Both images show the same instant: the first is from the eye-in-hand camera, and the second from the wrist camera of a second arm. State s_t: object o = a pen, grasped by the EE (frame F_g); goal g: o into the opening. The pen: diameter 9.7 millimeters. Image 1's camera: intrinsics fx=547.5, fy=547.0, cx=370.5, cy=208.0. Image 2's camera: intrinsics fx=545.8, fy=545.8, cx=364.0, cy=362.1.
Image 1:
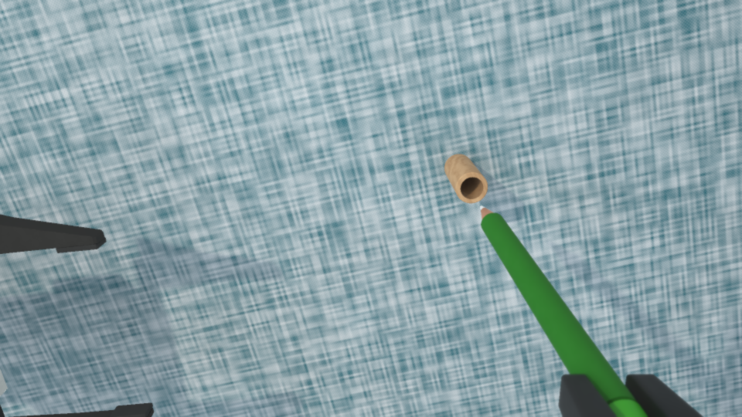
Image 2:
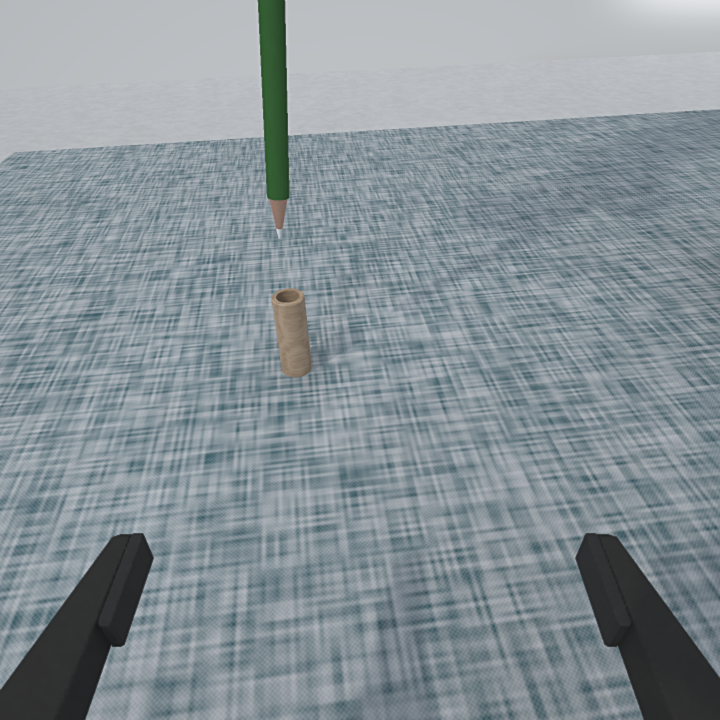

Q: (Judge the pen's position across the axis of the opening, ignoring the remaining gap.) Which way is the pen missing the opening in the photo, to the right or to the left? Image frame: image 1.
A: It's missing it to the left.

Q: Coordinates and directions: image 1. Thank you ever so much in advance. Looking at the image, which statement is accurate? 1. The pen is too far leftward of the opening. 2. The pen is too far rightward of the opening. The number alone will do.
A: 1

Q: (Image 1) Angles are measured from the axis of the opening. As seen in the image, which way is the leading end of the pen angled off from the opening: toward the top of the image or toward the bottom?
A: top

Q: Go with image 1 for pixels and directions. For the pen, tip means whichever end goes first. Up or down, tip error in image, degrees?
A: Up 4.2°

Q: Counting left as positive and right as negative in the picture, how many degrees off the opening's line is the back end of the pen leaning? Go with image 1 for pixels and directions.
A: -3.2°
